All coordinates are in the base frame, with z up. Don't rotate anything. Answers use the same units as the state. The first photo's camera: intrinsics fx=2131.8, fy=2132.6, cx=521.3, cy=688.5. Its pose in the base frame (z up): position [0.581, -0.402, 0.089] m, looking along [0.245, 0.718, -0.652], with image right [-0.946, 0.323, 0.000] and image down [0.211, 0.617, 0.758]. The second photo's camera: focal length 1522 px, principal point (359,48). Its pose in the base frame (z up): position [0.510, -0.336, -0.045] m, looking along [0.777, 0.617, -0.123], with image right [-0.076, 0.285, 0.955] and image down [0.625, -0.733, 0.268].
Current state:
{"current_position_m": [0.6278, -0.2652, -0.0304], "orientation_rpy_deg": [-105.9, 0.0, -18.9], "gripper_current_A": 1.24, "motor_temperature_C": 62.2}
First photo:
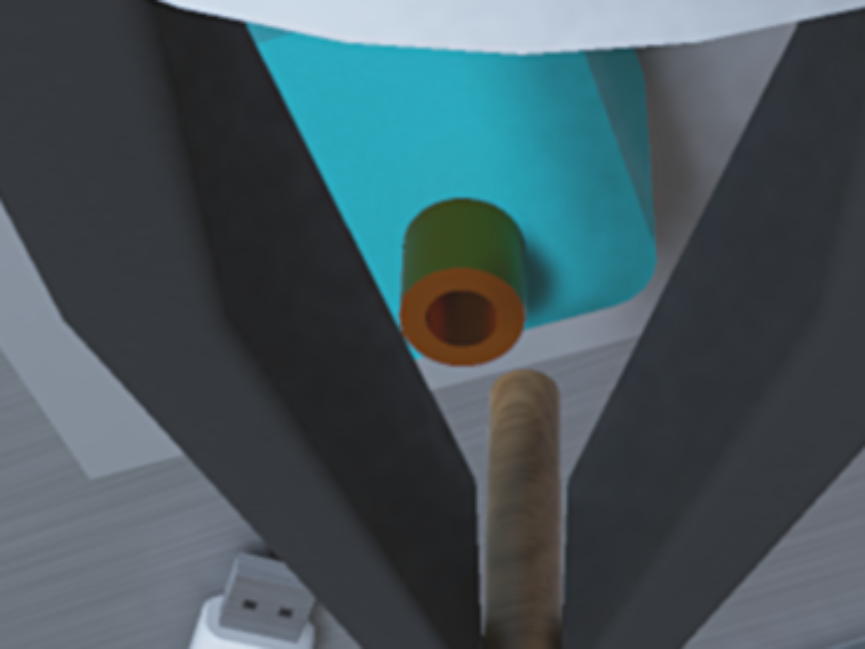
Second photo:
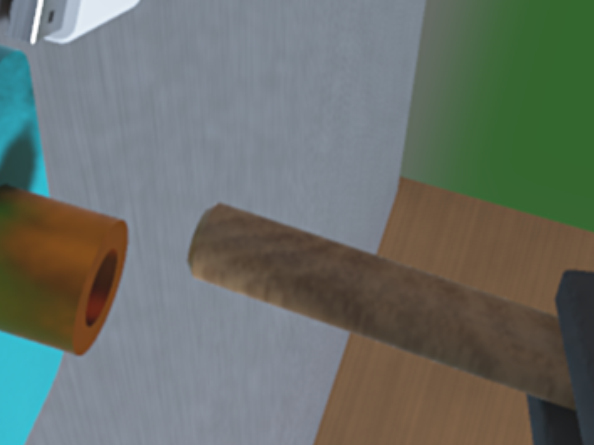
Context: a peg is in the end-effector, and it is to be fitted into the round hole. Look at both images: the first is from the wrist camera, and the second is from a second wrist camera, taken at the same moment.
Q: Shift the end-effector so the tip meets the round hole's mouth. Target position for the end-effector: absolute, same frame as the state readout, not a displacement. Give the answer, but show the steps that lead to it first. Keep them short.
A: Now at [0.6278, -0.2652, -0.0304]
Move by [0.0050, -0.0050, -0.0075]
x: 0.6278 + 0.0050 = 0.6328
y: -0.2652 - 0.0050 = -0.2702
z: -0.0304 - 0.0075 = -0.0379
Answer: [0.6328, -0.2702, -0.0379]

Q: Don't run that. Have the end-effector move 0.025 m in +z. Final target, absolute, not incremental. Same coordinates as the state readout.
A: [0.6278, -0.2652, -0.0054]
